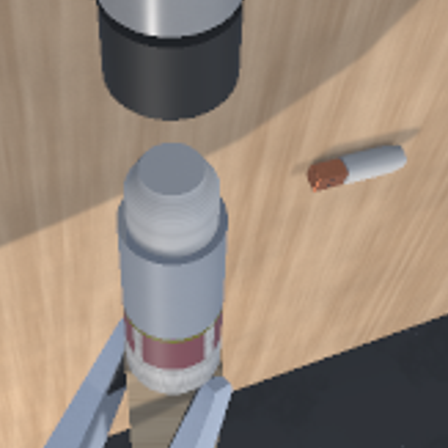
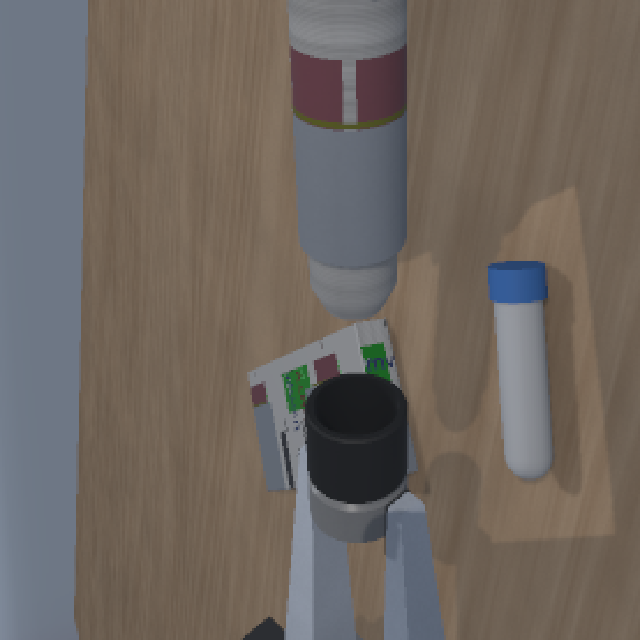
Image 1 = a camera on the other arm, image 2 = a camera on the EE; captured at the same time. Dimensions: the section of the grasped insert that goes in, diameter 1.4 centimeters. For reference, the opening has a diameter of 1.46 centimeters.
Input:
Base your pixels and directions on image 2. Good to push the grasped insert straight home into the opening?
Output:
Yes. It's lined up and straight, so guide it straight in.
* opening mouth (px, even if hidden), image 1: (171, 69)
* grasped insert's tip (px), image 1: (171, 168)
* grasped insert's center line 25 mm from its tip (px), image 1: (172, 263)
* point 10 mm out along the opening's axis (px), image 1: (171, 119)
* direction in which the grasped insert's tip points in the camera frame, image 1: [0.03, -0.61, -0.79]
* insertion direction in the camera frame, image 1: [0.03, -0.61, -0.79]
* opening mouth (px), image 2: (356, 404)
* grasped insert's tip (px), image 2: (354, 302)
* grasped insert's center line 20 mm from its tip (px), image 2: (351, 193)
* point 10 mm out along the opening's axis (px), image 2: (355, 356)
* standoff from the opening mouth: 20.8 mm
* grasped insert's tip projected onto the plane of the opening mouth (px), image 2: (356, 404)
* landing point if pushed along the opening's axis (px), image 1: (171, 69)
